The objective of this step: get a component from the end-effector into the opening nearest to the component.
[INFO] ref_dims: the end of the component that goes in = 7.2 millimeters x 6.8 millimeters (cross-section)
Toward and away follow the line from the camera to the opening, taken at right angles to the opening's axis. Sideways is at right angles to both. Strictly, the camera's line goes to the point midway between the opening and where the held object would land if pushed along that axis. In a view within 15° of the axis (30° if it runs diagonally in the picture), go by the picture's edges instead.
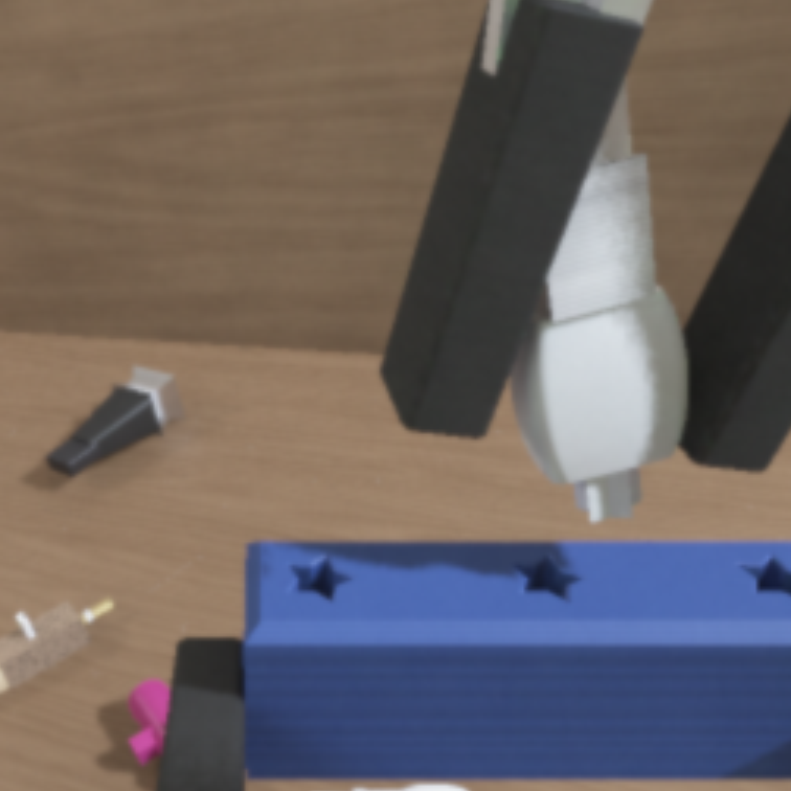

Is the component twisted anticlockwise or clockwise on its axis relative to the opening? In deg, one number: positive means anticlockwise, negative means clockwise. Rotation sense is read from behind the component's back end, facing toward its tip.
4

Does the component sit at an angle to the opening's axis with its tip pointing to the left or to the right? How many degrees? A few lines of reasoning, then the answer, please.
Tip at (609, 509)
30 mm back along its center line: (582, 248)
If it were straight, that would be at (681, 253)
The difference has a component of 98.6 px to the left
At about 10.74 px/mm, that's 98.6 / 10.74 = 9.2 mm
Its back end leans asin(9.2 / 30) = 18° that way, so its tip points to the right
Answer: right, 18°

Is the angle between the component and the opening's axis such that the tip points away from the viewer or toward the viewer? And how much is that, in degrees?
toward, 4°
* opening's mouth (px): (547, 576)
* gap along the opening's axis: 10.3 mm
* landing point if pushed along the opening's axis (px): (590, 578)
